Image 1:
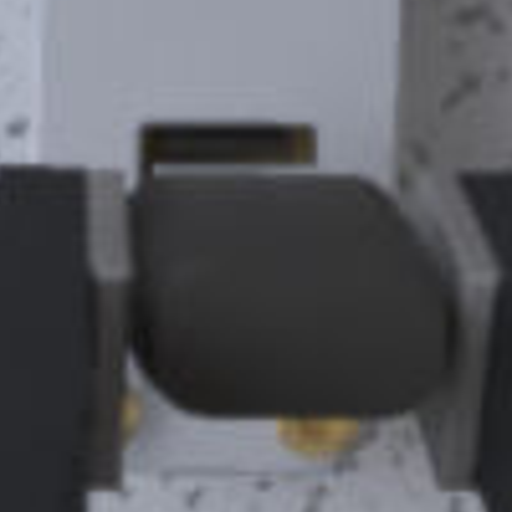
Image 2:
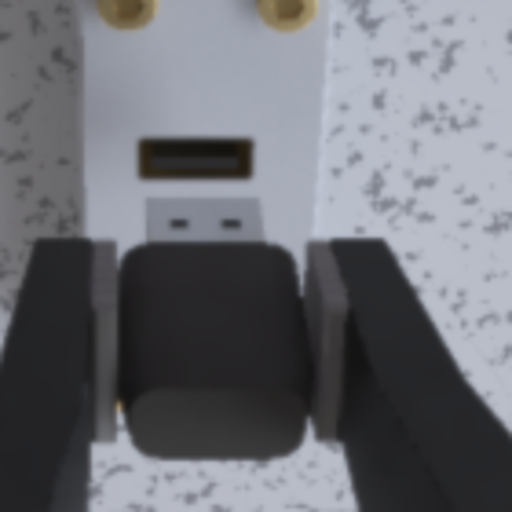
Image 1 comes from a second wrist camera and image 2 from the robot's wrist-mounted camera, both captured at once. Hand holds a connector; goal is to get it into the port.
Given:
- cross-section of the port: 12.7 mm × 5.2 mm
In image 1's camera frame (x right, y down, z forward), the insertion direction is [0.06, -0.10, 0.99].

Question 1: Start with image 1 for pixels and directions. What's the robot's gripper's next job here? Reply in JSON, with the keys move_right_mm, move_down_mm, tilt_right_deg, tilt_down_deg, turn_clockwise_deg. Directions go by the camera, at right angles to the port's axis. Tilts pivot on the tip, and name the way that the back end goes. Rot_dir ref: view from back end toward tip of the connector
{"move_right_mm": 0.1, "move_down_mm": -0.1, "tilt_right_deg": 0, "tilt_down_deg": 0, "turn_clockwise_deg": 0}
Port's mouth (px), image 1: [226, 160]
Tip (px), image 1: [238, 197]
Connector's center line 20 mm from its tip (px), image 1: [270, 274]
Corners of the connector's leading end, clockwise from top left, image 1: [152, 164], [327, 166], [323, 230], [150, 228]
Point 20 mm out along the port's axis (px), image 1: [252, 225]
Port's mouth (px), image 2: [195, 159]
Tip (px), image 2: [202, 213]
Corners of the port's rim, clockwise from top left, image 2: [138, 138], [253, 138], [251, 179], [138, 179]
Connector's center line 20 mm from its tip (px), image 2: [211, 325]
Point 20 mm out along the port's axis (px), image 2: [204, 257]
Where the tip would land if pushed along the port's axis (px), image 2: [197, 158]
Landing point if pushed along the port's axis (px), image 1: [224, 161]
